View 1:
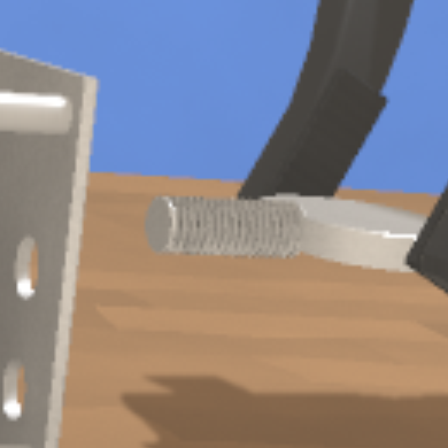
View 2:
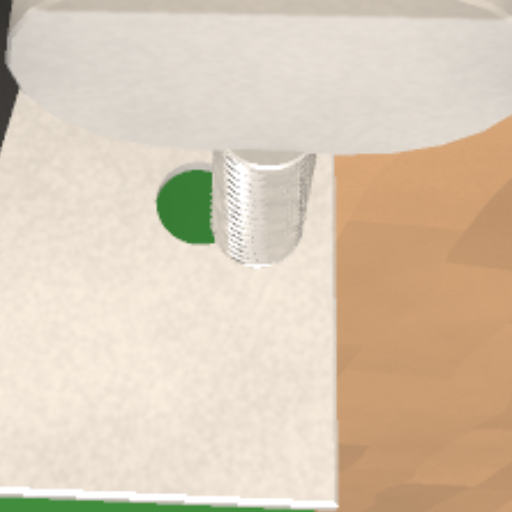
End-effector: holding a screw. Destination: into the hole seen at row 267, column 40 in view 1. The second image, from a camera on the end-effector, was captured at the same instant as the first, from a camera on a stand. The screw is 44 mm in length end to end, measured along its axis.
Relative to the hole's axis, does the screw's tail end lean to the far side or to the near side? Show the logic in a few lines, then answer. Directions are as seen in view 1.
Tip at [158, 224]
30 mm back along its center line: [349, 231]
If it were straight, that would be at [359, 234]
The difference has a component of 9.1 px to the far side
At about 3.57 px/mm, that's 9.1 / 3.57 = 2.5 mm
Its tail end leans asin(2.5 / 30) = 5° that way, so its tip points to the near side
Final answer: far side
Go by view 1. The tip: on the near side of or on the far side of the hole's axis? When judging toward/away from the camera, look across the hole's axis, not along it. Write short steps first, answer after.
View 1: tip at [158, 224], hole at [40, 267]
View 2: tip at [257, 224], hole at [199, 202]
Let g be the gap along the axis, d the offset away from view 1's camera, and s the offset downward in view 1
s ≈ -6.6 mm
In view 1 it looks 15.3 mm out along the axis: 0.93 g - 0.36 d = 15.3
In view 2 it looks 5.2 mm across the axis (right is positive): -1.0 d = 5.2
Solving: g = 14.4 mm, d = -5.2 mm
Final answer: near side
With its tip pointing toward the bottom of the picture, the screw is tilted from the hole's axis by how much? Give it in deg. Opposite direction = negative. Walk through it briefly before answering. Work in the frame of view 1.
Tip at [158, 224]
30 mm back along its center line: [349, 231]
If it were straight, that would be at [359, 234]
The difference has a component of 2.2 px toward the top of the picture
At about 7.26 px/mm, that's 2.2 / 7.26 = 0.3 mm
Its tail end leans asin(0.3 / 30) = 1° that way, so its tip points toward the bottom of the picture
Final answer: 1
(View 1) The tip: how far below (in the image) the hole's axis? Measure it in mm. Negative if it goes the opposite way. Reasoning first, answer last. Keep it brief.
Tip at [158, 224], hole at [40, 267]
Gap along the axis ≈ 14.4 mm
Pushed straight in, it lands at [57, 219]
Its miss has a component of 49.6 px toward the top of the picture
Scale that way ≈ 7.56 px/mm
Offset = 49.6 / 7.56 = 6.6 mm
Final answer: -6.6
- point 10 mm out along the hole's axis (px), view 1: [110, 271]
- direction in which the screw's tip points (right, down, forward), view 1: [-0.92, -0.03, -0.39]
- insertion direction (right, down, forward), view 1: [-0.95, -0.05, -0.31]
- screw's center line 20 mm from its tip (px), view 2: [267, 124]
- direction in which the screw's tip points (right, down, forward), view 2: [-0.04, 0.56, 0.83]
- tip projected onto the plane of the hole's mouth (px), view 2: [239, 279]
